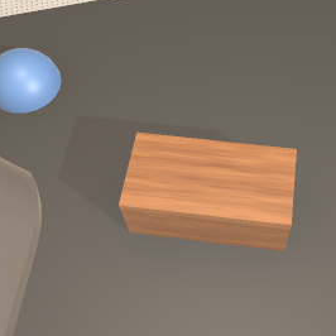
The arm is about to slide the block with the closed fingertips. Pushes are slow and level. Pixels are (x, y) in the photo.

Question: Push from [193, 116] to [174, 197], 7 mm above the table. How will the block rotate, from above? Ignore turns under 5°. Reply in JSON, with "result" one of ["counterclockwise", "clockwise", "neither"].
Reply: {"result": "counterclockwise"}
